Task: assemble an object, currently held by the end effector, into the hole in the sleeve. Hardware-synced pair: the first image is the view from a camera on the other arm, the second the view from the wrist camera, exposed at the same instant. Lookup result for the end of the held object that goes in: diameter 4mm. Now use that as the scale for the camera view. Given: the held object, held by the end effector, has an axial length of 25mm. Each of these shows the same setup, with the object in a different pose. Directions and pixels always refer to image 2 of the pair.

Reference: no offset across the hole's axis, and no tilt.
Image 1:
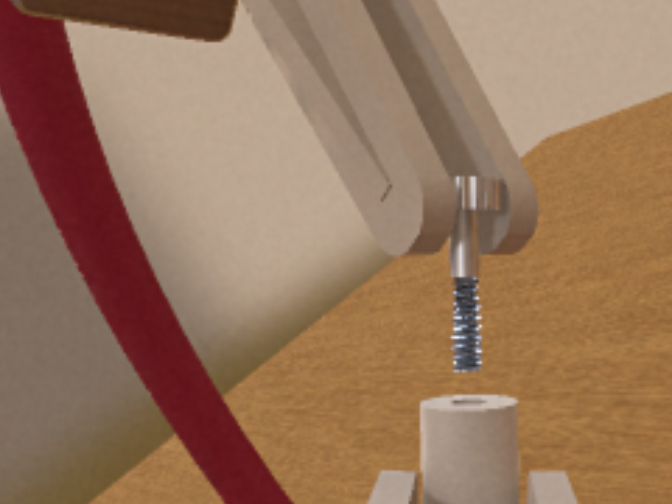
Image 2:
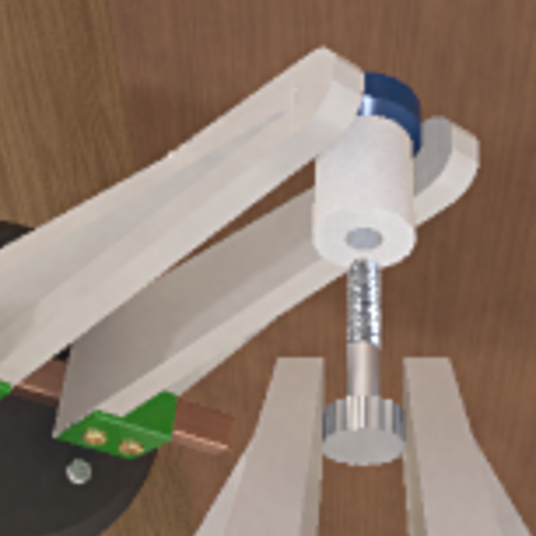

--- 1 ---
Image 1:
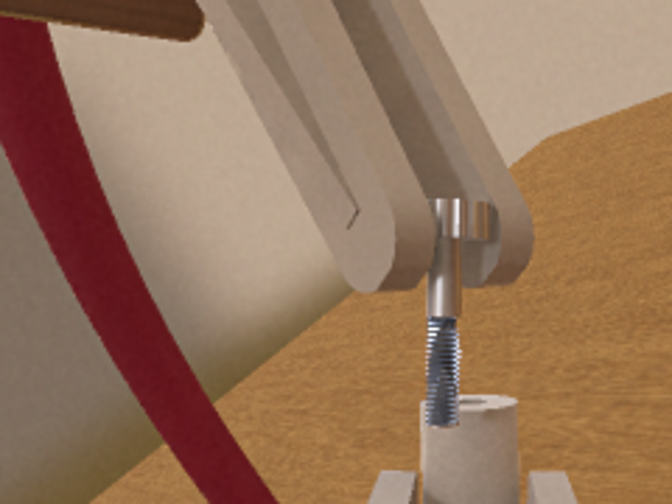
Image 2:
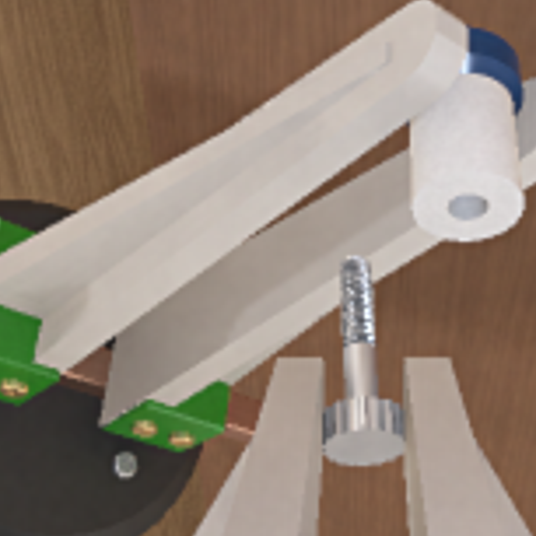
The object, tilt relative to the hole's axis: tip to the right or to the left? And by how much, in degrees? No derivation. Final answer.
Left, 2.7°
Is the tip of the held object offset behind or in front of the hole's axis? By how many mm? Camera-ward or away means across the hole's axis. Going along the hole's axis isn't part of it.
Behind, 10 mm
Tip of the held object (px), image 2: [355, 265]
